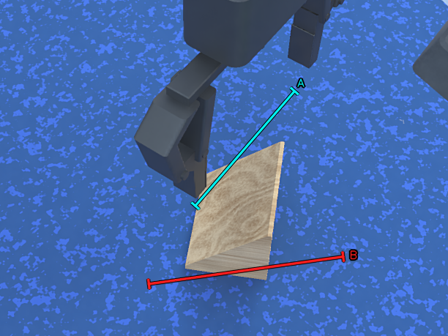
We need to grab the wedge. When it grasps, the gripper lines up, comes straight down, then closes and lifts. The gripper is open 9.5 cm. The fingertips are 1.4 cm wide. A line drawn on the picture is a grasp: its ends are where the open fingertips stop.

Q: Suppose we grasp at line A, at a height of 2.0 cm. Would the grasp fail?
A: Yes
